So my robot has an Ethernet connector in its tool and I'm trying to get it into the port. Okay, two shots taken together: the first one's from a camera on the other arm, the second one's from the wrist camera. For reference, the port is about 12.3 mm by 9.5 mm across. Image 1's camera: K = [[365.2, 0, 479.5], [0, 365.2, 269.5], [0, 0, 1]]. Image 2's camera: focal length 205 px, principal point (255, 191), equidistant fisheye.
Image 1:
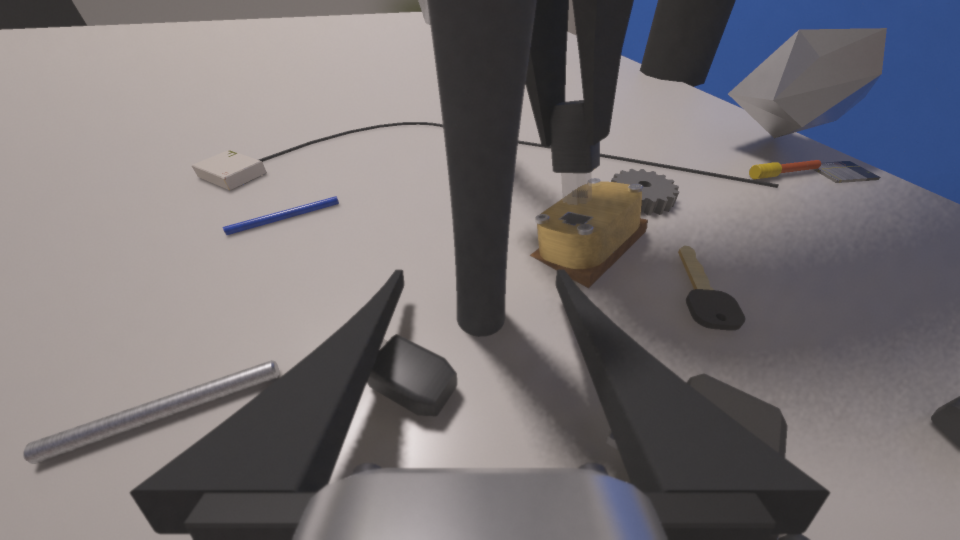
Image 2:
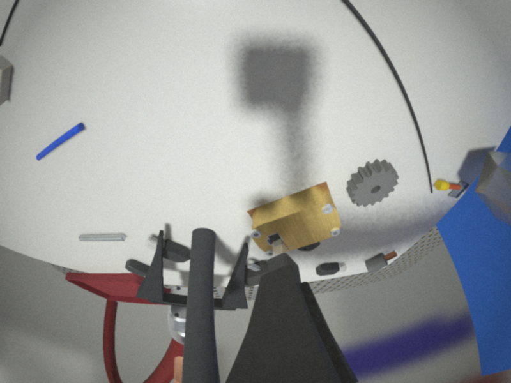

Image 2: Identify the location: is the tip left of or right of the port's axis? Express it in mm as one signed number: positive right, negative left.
3.1
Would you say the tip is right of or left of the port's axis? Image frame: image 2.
right
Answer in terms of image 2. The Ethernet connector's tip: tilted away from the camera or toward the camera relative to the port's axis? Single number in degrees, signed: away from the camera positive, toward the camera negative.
4
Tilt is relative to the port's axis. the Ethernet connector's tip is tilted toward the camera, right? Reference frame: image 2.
no
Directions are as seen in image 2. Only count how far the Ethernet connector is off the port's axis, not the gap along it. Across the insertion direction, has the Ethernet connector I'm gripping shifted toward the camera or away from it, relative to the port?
It has shifted toward the camera.
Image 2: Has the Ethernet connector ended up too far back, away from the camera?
No
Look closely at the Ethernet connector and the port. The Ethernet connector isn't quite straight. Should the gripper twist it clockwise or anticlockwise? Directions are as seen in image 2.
clockwise
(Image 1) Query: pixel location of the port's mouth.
(575, 218)
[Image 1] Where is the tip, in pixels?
(577, 200)
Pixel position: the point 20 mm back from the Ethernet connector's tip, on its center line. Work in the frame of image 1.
(575, 157)
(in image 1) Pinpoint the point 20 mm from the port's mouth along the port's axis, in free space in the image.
(574, 177)
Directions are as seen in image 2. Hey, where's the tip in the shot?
(281, 245)
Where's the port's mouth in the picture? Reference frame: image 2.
(276, 240)
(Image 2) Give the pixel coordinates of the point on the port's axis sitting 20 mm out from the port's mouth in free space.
(277, 264)
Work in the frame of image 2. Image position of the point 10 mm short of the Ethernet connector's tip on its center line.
(282, 256)
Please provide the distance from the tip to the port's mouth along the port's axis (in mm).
6.9 mm
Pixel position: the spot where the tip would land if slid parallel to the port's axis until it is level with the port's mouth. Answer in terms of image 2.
(280, 237)
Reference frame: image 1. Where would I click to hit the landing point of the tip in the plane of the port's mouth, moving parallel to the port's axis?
(577, 214)
